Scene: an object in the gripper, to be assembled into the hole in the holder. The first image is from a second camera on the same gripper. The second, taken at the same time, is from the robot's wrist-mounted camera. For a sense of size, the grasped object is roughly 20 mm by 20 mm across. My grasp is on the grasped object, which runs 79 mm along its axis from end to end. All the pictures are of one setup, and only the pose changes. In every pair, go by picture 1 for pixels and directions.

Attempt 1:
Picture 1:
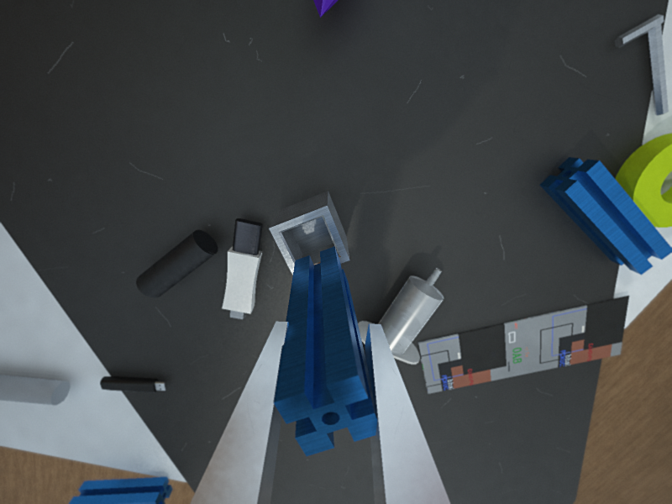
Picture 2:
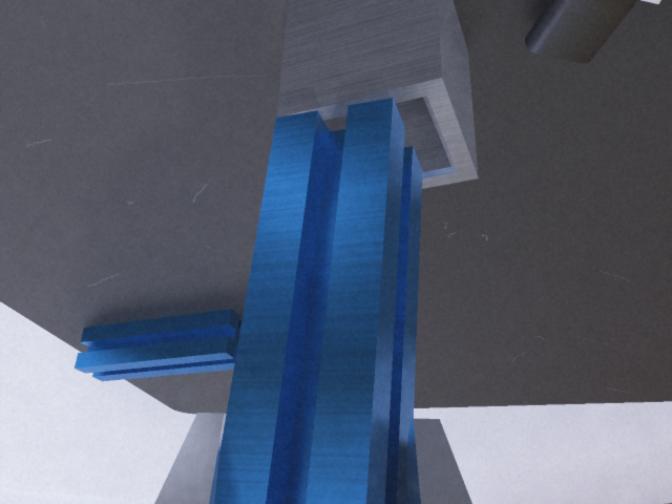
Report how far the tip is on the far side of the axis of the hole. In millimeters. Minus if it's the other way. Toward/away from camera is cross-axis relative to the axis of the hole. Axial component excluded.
10.0

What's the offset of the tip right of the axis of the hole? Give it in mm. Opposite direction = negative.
7.3

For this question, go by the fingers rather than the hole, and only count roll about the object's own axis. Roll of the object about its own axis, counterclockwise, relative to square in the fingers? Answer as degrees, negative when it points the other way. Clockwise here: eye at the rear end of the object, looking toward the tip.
21
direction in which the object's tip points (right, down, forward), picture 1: [-0.07, -0.37, 0.92]

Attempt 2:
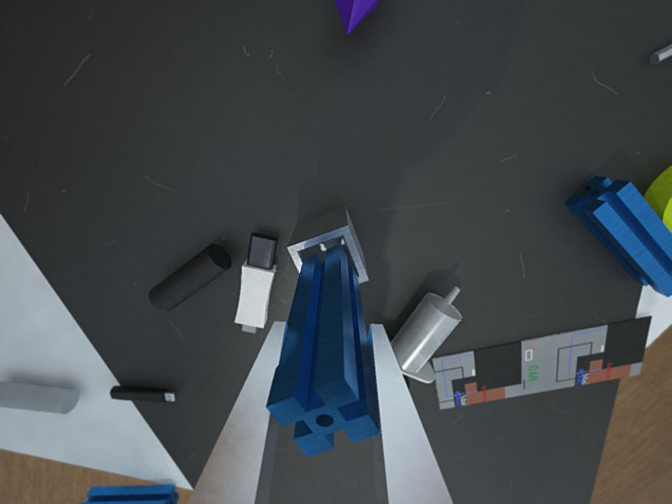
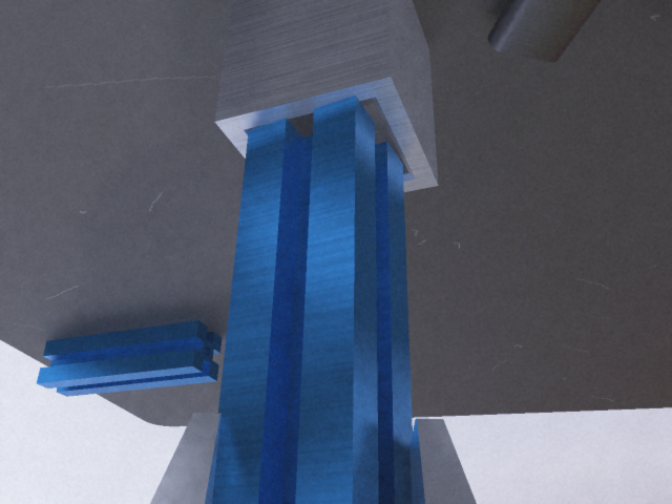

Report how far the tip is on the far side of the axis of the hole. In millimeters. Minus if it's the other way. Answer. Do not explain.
2.3

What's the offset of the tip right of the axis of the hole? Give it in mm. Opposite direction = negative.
1.0

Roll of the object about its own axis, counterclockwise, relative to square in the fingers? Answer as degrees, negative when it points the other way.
28
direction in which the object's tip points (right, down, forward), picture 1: [0.00, -0.40, 0.92]

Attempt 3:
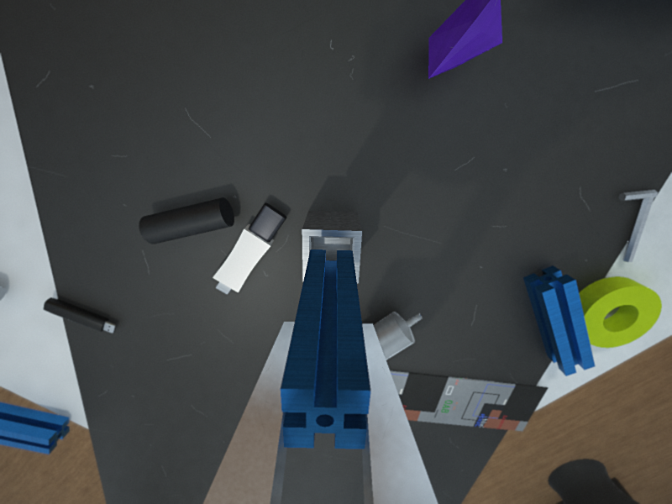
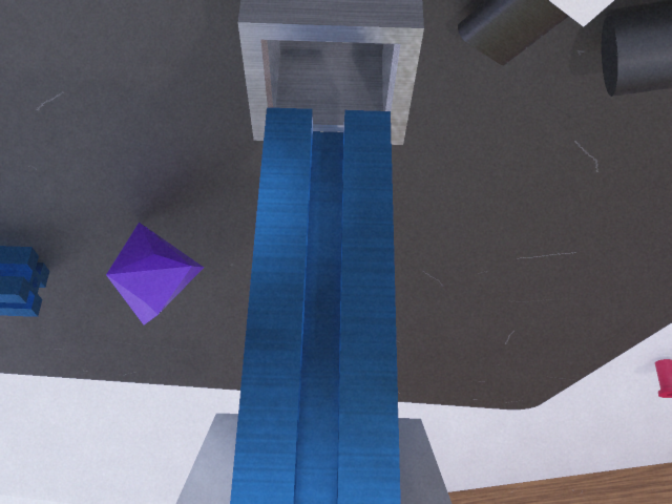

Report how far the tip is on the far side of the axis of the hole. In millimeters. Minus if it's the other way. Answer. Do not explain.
0.0

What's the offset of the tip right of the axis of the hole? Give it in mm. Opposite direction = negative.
0.0

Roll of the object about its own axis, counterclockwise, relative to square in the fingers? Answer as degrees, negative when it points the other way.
0
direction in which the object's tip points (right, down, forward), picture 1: [0.00, -0.40, 0.92]
